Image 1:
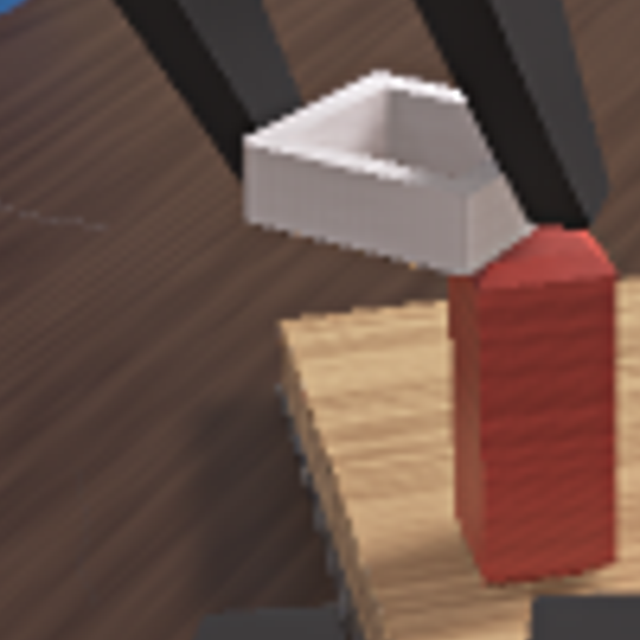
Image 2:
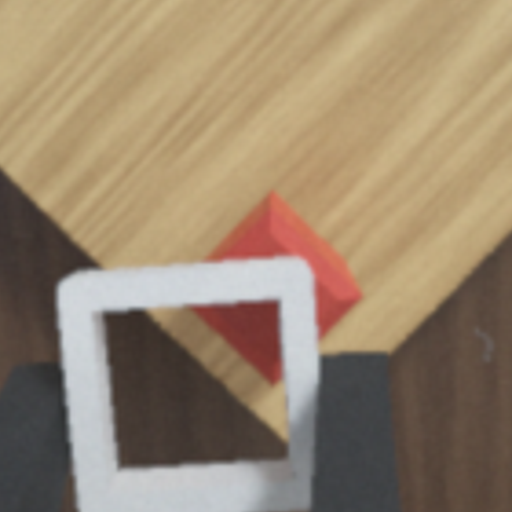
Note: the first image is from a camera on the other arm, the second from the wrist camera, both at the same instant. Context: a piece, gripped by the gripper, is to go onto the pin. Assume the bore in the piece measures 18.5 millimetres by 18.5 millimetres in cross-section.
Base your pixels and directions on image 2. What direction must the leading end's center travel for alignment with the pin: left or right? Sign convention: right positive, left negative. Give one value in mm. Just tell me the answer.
8.0
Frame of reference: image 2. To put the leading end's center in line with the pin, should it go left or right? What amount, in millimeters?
8.0 mm right
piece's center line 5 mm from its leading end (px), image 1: (418, 161)
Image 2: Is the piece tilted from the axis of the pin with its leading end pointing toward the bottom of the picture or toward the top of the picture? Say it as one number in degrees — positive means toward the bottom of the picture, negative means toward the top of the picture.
2
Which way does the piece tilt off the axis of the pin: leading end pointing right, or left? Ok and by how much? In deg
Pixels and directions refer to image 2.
2 degrees left
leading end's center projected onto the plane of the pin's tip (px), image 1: (419, 247)
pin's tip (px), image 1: (530, 236)
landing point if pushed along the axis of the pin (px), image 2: (198, 372)
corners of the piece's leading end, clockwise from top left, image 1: (239, 222), (375, 146), (586, 195), (466, 280)
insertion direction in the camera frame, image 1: [-0.01, 0.91, 0.41]
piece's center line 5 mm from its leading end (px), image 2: (194, 390)
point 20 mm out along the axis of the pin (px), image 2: (271, 336)
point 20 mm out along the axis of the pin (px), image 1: (527, 46)
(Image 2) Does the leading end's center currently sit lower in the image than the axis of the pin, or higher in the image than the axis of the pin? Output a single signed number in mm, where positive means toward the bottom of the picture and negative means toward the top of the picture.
7.9
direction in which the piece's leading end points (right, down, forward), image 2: [-0.06, -0.01, 1.00]
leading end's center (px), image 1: (417, 208)
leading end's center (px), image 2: (196, 381)
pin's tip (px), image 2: (272, 301)
